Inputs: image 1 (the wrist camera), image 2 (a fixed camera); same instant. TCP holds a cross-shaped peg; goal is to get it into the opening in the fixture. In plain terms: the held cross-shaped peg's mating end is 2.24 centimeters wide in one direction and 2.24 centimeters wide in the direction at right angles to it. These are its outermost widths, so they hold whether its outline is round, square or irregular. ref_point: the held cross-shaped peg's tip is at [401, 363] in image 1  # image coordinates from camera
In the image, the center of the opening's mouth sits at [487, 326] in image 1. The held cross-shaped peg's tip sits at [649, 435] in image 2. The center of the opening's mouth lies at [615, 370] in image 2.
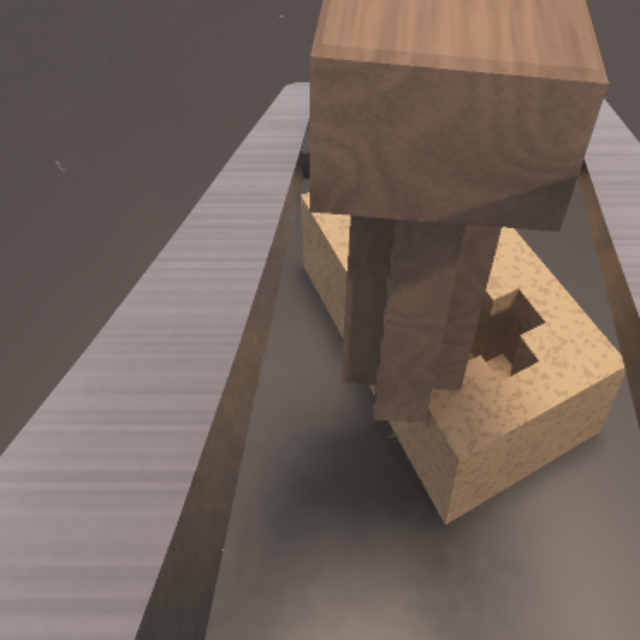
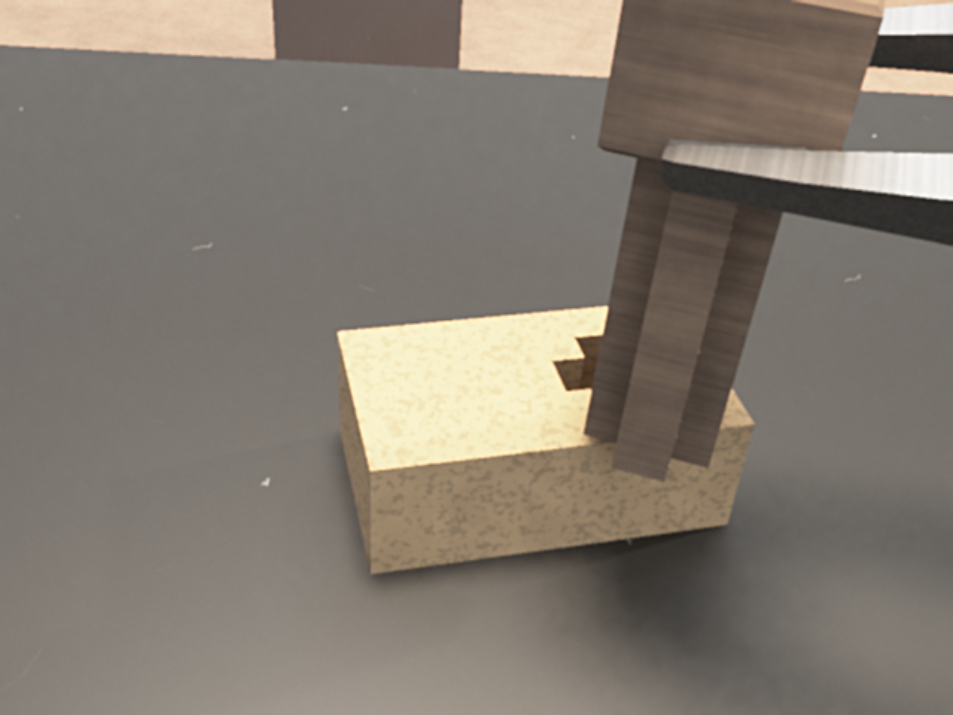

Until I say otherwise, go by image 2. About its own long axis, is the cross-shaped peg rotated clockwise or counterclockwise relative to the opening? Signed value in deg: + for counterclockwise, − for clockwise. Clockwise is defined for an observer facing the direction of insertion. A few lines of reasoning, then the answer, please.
Across its tip, its midline runs from [588, 418] to [712, 452]
Matched to the opening, that would run from [589, 440] to [707, 430]
So it's rolled about 31° clockwise
=> -31
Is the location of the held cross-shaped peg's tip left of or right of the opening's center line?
right
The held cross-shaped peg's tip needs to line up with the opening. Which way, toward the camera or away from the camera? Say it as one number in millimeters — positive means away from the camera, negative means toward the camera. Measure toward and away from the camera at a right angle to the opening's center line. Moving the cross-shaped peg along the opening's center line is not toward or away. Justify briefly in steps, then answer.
Image 2: tip at [649, 435], opening at [615, 370]
Image 1: tip at [401, 363], opening at [487, 326]
Let g be the gap along the axis, d the offset away from image 2's camera, and s the offset to the right in image 2
s ≈ 8.3 mm
In image 2 it looks -10.4 mm out along the axis: 0.79 g + 0.61 d - 0.01 s = -10.4
In image 1 it looks -14.3 mm across the axis (right is positive): 0.95 d + 0.31 s = -14.3
Solving: g = 0.7 mm, d = -17.8 mm
=> +17.8
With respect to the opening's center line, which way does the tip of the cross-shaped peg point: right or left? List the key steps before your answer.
Tip at [649, 435]
50 mm back along its center line: [710, 184]
If it were straight, that would be at [699, 186]
The difference has a component of 10.5 px right
At about 6.74 px/mm, that's 10.5 / 6.74 = 1.6 mm
Its back end leans asin(1.6 / 50) = 2° that way, so its tip points left
=> left
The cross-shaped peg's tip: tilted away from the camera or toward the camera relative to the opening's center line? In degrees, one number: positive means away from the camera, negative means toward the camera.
-1
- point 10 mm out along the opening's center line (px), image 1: [493, 296]
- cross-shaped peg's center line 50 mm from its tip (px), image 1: [429, 183]
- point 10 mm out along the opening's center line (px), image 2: [622, 327]
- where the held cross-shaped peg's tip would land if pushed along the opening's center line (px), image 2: [649, 437]
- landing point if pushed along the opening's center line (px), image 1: [401, 365]
